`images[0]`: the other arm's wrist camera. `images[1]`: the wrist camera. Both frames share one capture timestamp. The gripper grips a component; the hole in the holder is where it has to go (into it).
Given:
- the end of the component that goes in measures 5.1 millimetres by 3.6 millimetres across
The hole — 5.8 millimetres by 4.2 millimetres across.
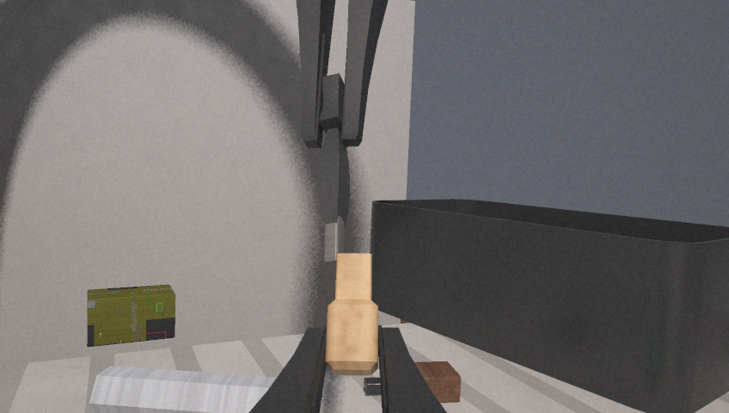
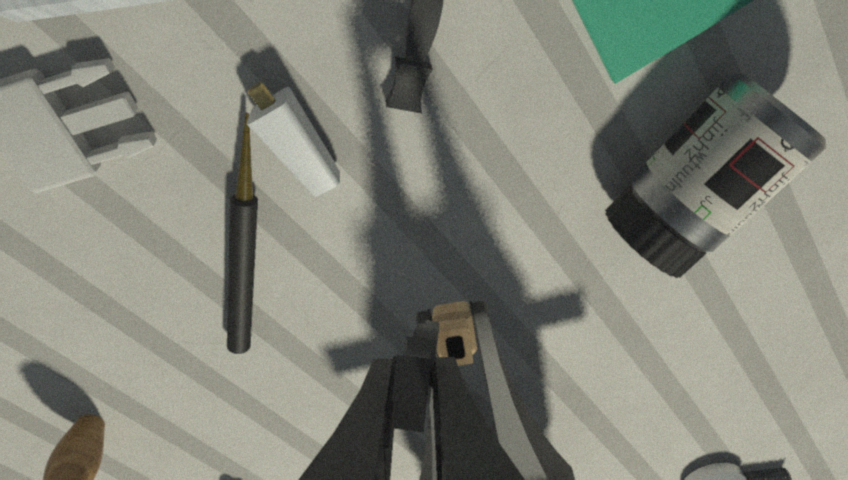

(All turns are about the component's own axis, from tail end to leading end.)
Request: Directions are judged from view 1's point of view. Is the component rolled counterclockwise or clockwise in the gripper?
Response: counterclockwise

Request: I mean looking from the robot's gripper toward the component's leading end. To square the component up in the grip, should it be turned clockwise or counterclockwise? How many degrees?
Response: 8 degrees counterclockwise
